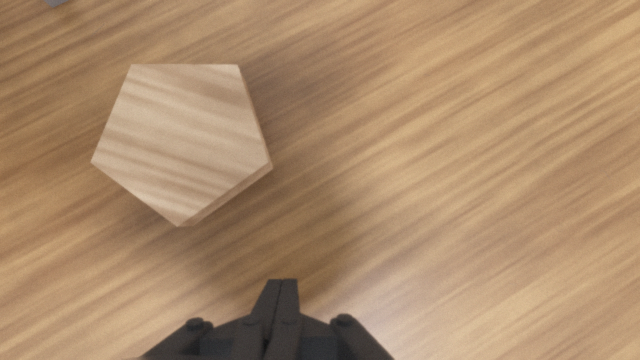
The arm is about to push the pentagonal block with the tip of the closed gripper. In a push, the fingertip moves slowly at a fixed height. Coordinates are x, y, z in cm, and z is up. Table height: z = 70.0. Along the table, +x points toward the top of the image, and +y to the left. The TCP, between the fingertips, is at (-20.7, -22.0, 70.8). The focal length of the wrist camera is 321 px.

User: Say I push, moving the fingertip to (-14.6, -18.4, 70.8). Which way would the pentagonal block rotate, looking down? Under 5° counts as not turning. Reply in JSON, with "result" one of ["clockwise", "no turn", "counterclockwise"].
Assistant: {"result": "no turn"}
